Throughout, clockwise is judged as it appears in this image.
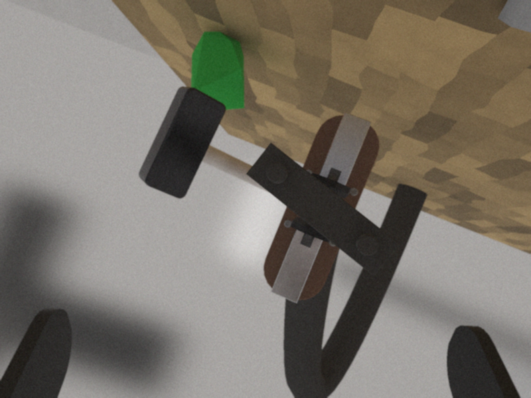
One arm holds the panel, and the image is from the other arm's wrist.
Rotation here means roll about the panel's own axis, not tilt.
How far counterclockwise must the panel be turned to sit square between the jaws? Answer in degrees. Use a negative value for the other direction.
16

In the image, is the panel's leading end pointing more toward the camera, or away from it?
toward
